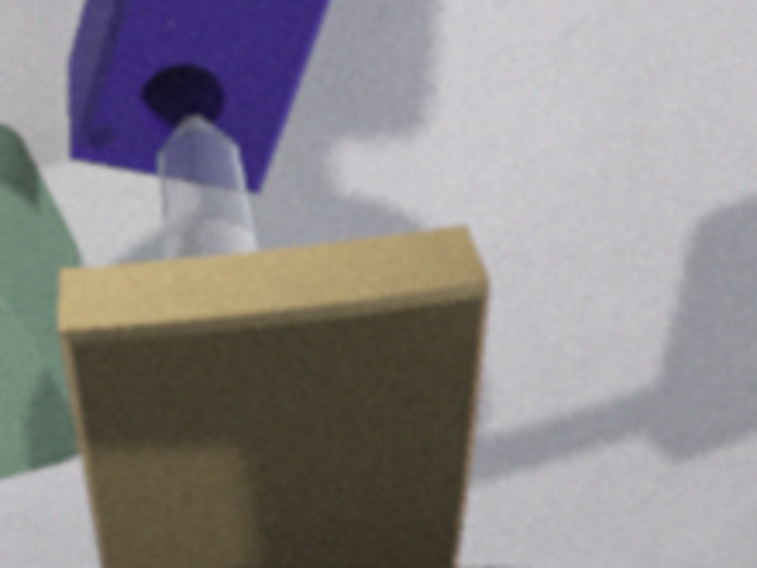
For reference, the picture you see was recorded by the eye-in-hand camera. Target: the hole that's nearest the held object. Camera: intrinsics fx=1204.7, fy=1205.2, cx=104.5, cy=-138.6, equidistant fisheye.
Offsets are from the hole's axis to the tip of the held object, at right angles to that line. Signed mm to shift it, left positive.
1.0 mm
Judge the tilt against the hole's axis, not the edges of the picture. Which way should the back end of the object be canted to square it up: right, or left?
It should be canted right.
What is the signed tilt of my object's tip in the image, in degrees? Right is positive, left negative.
2°
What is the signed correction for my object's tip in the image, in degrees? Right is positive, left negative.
-2°
